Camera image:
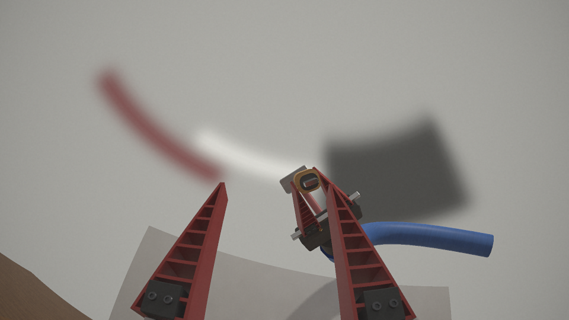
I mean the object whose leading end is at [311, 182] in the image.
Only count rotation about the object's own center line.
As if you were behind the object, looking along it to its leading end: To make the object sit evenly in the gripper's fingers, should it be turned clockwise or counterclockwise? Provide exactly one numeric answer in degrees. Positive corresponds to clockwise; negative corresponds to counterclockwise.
+12.4
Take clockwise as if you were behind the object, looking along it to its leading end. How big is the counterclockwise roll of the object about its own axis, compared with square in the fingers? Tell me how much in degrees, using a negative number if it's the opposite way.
+12.4
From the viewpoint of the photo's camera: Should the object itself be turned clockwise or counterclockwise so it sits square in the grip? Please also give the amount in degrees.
12.4° counterclockwise
